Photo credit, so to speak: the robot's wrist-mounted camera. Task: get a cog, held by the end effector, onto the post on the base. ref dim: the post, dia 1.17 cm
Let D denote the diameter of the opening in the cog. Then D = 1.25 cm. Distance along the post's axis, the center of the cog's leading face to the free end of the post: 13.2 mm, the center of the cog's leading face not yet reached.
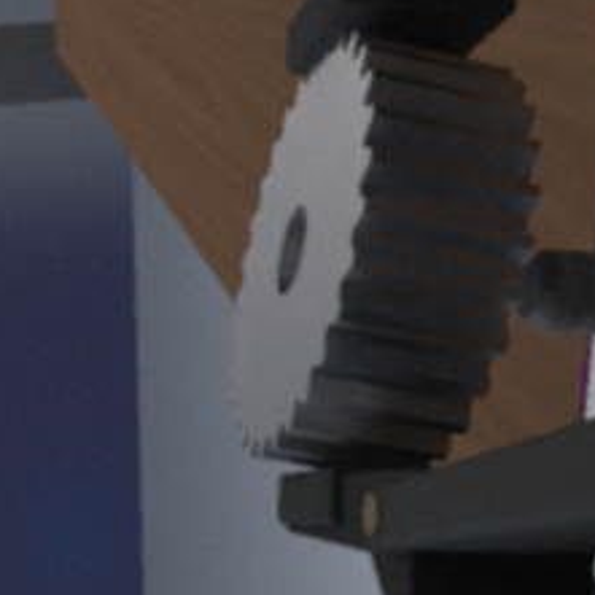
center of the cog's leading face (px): [436, 279]
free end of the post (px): [527, 290]
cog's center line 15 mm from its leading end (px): [334, 258]
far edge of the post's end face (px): [515, 289]
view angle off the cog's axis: 69°
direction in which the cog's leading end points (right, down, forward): [0.98, 0.17, 0.15]
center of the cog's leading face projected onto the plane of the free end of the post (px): [525, 284]
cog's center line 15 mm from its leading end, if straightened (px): [333, 274]
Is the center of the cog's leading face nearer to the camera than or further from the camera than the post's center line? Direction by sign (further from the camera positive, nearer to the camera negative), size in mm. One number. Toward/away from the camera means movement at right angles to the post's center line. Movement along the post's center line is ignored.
0.8
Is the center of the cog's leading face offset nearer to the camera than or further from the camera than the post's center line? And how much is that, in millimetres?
0.8 mm further
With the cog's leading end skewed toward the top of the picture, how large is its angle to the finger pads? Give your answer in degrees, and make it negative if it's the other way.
-8
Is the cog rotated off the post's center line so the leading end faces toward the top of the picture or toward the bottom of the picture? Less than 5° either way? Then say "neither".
down
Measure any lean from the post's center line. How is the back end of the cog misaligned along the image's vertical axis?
Tilted up
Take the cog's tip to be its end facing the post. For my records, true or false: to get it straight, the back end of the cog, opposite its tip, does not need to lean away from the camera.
True
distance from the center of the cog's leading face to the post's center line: 1.2 mm
